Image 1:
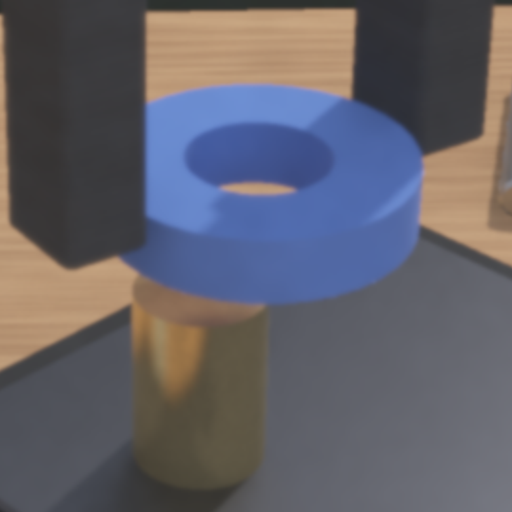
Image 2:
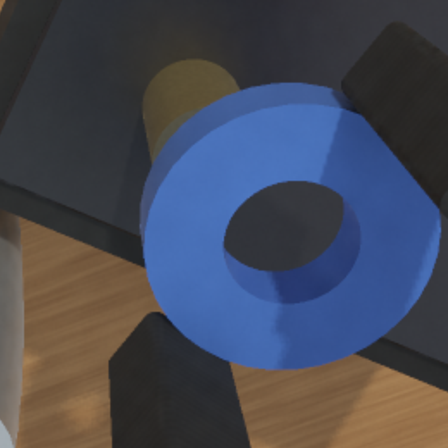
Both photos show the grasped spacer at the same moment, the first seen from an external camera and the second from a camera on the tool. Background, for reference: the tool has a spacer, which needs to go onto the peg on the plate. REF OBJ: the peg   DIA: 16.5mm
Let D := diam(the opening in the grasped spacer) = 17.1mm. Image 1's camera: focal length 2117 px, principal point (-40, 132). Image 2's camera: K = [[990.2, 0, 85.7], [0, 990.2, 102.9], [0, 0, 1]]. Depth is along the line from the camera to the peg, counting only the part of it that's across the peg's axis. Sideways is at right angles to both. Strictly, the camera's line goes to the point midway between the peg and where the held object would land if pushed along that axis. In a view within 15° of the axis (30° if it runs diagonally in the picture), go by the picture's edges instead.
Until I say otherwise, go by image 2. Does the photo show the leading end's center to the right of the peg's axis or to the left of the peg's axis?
right

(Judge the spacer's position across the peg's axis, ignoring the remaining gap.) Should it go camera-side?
Yes.

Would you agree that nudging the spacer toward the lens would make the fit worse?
No

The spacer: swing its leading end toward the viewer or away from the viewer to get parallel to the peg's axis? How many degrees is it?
away, 1°
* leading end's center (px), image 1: (256, 219)
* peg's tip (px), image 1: (200, 290)
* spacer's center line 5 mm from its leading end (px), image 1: (257, 181)
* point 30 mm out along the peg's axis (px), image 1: (203, 66)
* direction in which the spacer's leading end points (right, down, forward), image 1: [0.04, 0.88, 0.47]
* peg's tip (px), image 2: (210, 161)
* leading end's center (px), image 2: (278, 214)
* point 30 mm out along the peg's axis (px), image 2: (243, 261)
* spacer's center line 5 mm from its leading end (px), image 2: (286, 231)
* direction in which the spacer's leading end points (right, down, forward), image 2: [-0.01, -0.33, 0.94]
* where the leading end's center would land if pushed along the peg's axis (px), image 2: (261, 176)
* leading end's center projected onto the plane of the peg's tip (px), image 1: (254, 312)
